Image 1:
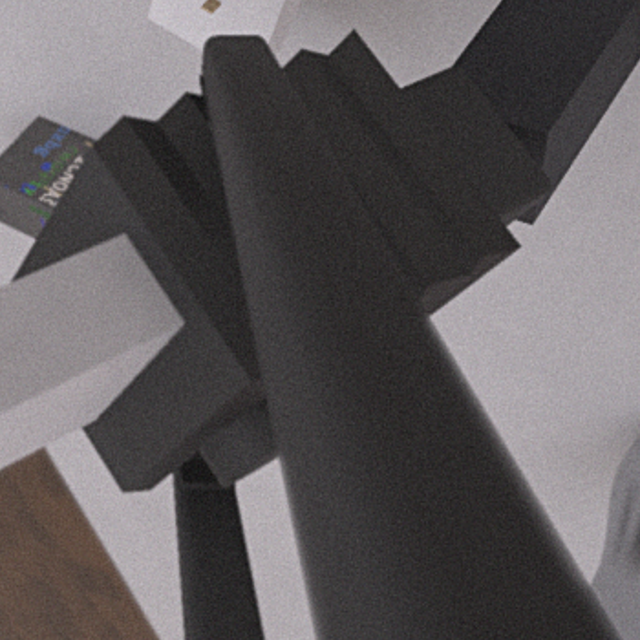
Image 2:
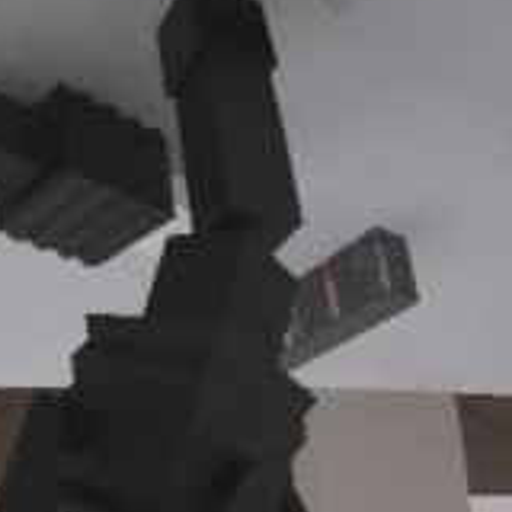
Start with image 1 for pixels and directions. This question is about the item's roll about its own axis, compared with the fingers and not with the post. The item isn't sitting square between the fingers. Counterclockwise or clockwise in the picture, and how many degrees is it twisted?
Clockwise, 30°
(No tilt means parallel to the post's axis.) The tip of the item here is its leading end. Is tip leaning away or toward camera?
away
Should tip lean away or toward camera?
toward
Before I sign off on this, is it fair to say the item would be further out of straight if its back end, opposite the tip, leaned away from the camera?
No
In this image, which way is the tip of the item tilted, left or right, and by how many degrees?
Right, 20 degrees
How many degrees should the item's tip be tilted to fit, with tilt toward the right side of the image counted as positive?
-20°
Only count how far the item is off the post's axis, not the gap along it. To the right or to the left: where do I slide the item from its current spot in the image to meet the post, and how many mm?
To the right, 2.3 mm
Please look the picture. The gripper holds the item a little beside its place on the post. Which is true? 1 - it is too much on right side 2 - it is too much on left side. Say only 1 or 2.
2
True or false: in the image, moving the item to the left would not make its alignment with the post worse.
False
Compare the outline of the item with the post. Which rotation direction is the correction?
Counterclockwise
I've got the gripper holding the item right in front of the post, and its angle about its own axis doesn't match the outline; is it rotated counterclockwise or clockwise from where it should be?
It's rotated 30° clockwise from where it should be.
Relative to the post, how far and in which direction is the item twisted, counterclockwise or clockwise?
It's twisted 30° clockwise.
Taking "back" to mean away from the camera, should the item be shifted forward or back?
back
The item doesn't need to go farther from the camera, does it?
Yes, it does.
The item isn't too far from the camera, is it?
No, it isn't.
